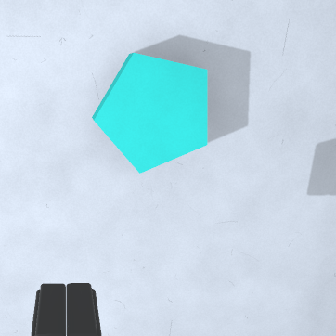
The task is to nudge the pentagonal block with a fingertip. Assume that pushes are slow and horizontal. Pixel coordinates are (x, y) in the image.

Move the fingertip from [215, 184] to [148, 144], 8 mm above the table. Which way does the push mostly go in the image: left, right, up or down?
left

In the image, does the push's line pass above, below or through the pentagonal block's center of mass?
Below it

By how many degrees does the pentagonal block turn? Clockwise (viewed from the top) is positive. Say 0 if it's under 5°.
24
